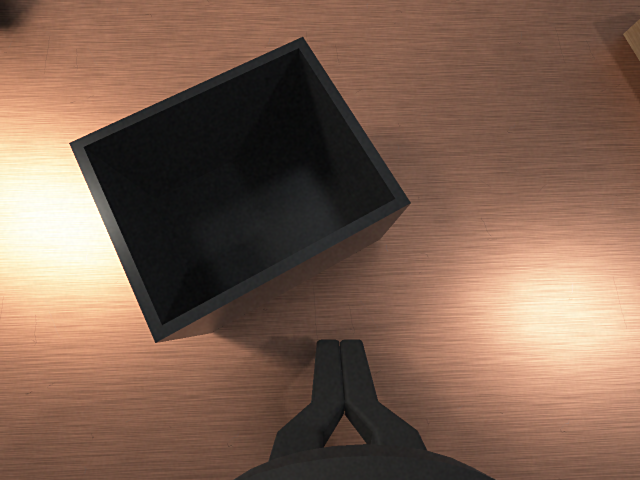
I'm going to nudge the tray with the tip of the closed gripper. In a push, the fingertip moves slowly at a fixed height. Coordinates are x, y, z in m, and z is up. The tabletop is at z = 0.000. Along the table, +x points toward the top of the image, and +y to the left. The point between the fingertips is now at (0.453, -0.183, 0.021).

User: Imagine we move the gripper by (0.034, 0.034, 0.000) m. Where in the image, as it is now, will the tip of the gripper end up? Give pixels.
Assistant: (261, 268)

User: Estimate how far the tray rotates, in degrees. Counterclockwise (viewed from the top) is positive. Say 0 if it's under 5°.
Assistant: -12
